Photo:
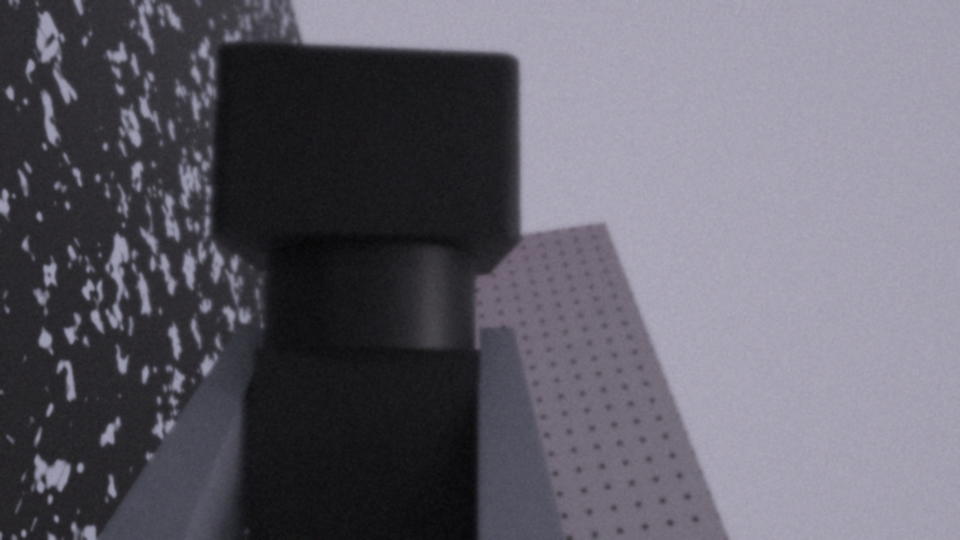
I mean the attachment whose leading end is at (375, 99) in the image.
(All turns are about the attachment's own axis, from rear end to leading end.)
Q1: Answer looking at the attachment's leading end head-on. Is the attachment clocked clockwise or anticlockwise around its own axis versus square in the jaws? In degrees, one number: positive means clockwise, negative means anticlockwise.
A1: -6.1
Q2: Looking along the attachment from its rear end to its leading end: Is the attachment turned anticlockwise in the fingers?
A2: no
